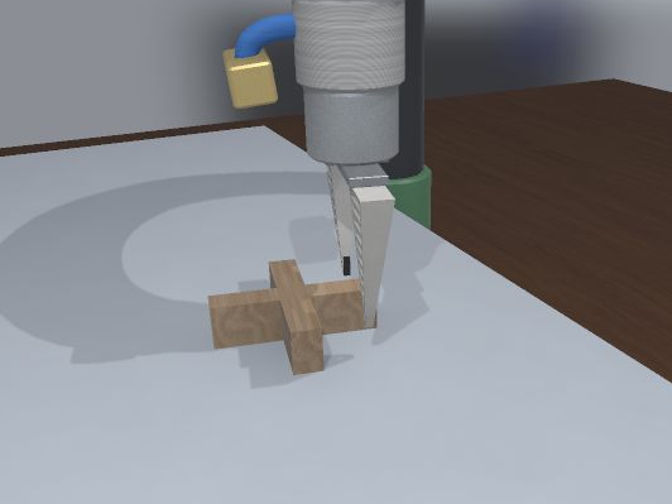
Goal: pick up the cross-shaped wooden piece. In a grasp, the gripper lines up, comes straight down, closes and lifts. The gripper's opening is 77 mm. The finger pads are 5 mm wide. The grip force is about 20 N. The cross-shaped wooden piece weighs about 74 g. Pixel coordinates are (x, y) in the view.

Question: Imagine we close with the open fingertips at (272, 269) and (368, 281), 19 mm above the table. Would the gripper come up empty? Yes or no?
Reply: Yes
